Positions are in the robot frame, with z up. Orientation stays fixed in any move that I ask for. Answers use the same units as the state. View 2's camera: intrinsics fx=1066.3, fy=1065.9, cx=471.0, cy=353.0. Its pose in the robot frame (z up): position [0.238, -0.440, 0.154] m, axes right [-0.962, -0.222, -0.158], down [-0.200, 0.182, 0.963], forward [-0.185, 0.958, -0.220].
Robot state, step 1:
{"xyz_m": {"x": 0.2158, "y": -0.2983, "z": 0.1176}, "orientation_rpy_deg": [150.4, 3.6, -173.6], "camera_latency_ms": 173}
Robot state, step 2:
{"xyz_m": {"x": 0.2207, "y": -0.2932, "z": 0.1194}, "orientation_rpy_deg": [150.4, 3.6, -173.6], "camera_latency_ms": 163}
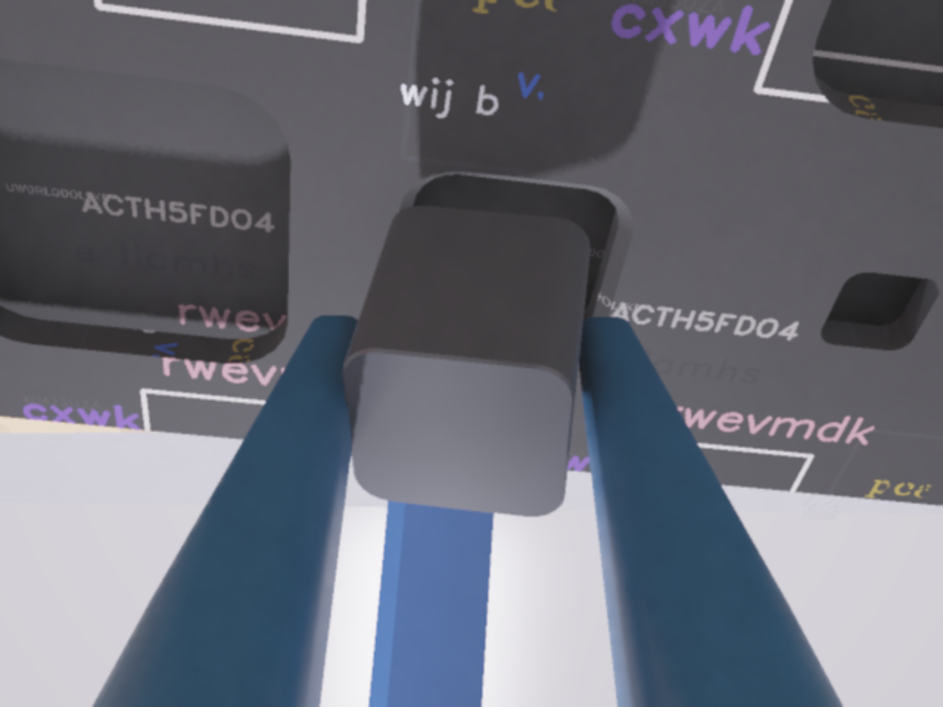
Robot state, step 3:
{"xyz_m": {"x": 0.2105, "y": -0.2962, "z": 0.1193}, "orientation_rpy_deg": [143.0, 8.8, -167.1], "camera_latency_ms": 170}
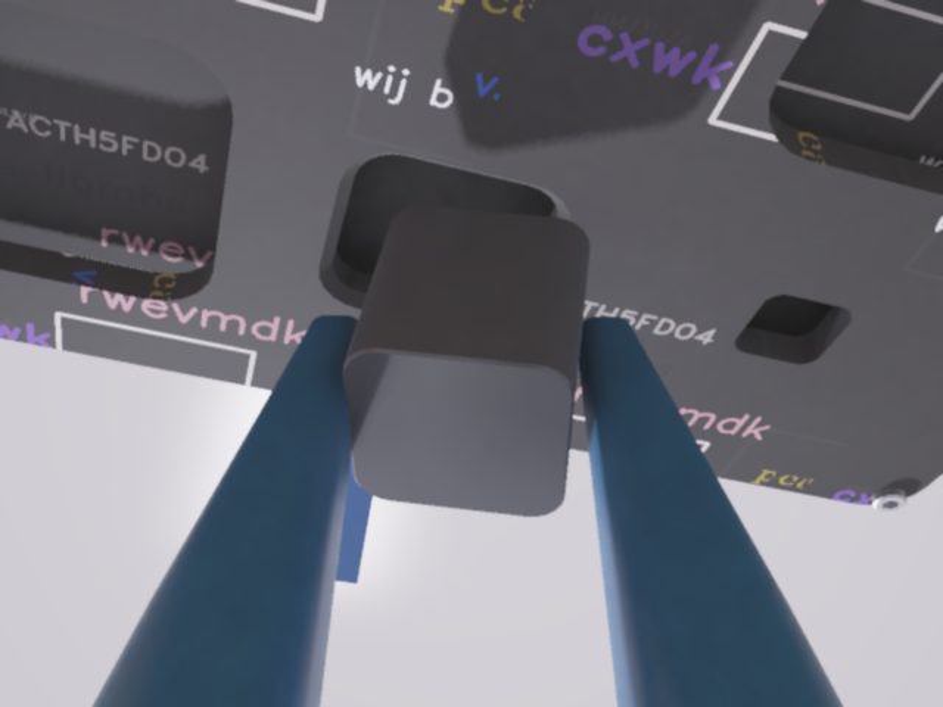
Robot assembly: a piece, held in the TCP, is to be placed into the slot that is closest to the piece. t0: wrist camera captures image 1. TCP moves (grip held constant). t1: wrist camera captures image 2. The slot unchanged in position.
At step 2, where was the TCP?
{"x": 0.2207, "y": -0.2932, "z": 0.1194}
